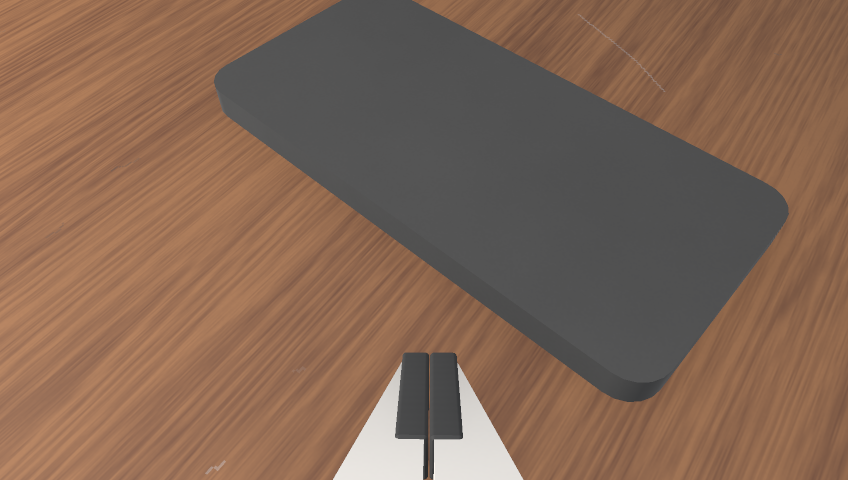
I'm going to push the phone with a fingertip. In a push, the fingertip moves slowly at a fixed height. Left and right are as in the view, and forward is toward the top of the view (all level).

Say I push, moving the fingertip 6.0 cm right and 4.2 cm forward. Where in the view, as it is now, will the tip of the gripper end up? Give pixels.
(661, 221)

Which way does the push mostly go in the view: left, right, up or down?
right

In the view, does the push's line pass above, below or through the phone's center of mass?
Below it

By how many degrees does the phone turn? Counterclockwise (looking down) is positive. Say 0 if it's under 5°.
30
